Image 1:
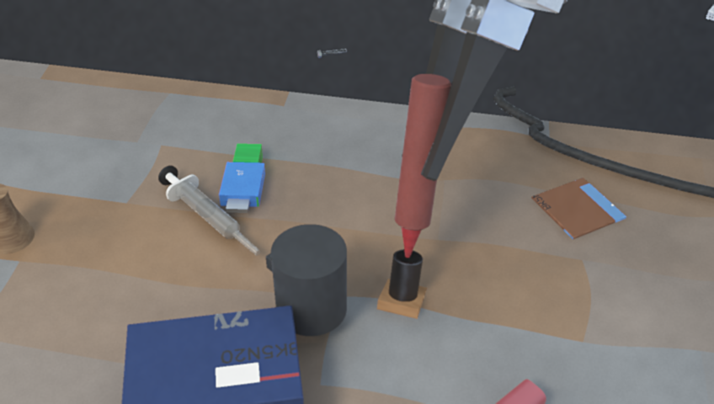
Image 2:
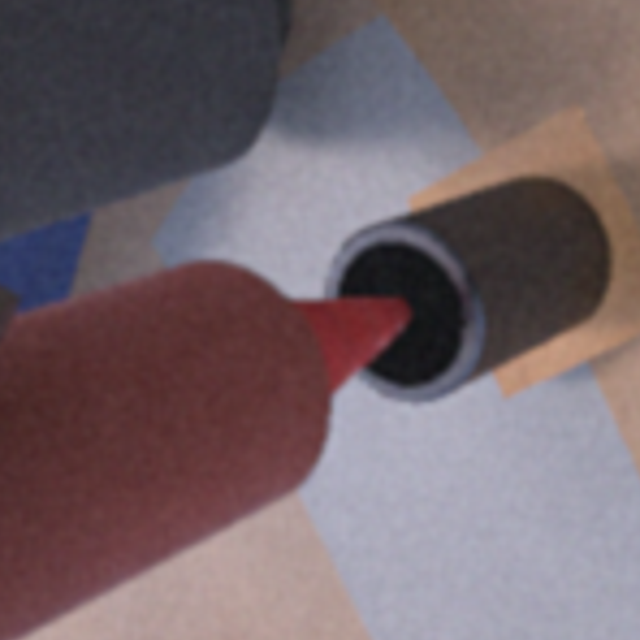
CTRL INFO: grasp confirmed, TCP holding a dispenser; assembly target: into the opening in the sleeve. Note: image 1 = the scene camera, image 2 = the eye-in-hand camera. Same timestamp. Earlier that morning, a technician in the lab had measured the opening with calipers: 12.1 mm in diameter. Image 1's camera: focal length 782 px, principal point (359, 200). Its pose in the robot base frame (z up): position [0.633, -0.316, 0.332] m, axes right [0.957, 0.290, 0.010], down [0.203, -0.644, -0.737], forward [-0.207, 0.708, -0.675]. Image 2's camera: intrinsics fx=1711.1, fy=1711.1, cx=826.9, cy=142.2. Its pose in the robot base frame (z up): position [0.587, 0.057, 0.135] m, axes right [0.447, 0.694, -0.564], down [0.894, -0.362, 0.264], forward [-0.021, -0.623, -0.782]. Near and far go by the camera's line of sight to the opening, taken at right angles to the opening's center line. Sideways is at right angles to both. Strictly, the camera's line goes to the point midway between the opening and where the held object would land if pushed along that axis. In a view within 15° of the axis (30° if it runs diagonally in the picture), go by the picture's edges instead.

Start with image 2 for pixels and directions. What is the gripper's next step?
It's lined up and straight, so slide it straight in.
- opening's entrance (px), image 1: (408, 256)
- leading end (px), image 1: (407, 256)
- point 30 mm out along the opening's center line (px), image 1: (415, 202)
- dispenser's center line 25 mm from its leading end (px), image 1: (413, 211)
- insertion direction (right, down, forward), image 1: [-0.09, 0.89, 0.45]
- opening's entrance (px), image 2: (399, 314)
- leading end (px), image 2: (396, 312)
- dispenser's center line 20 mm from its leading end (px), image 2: (224, 384)
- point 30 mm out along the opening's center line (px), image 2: (120, 432)
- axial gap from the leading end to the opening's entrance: 0.2 mm
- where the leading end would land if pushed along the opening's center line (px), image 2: (397, 311)
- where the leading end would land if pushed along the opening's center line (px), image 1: (407, 256)
